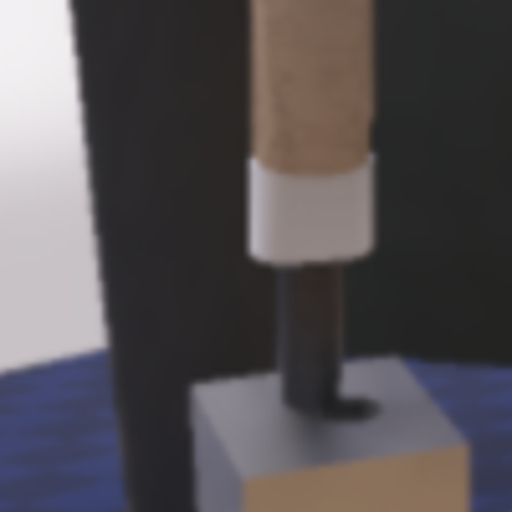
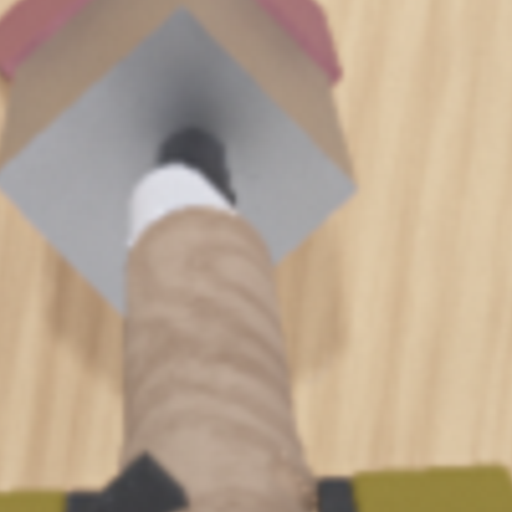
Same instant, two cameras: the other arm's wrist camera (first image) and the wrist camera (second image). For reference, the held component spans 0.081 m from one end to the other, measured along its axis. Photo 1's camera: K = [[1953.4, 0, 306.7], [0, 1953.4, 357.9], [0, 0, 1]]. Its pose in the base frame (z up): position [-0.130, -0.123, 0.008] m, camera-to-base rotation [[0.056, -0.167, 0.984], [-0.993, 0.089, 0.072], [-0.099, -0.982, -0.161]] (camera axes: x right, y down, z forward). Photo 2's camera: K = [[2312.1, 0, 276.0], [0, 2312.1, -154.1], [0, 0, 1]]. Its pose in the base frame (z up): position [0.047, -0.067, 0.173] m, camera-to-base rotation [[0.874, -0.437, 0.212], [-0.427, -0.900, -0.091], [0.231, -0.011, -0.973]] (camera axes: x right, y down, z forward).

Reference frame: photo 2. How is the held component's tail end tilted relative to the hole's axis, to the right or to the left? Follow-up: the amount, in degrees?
right, 1°
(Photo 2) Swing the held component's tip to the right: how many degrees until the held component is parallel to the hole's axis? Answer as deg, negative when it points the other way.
1
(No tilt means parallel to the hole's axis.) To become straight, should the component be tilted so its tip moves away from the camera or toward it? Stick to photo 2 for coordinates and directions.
It should be tilted so its tip moves away from the camera.
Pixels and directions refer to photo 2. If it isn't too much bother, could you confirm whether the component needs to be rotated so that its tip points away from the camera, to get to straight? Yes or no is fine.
Yes
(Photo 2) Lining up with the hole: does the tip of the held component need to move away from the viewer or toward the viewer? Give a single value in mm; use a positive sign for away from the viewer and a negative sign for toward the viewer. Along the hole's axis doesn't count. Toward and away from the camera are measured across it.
4.3
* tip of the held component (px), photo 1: (310, 400)
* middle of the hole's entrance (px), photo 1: (349, 409)
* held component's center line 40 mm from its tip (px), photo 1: (311, 25)
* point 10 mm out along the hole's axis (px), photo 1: (347, 320)
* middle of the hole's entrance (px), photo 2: (197, 206)
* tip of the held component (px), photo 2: (191, 161)
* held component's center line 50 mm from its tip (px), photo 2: (207, 405)
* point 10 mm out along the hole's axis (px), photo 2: (199, 243)
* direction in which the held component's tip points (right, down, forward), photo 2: [-0.06, -0.20, 0.98]
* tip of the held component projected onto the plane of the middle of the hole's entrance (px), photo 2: (191, 160)
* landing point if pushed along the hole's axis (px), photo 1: (311, 404)
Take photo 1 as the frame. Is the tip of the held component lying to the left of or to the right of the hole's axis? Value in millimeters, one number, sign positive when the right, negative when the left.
-4.1
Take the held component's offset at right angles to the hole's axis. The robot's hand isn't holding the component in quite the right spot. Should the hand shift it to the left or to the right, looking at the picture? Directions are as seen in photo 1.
It should shift it to the right.
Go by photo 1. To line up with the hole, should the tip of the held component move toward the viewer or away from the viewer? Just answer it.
toward
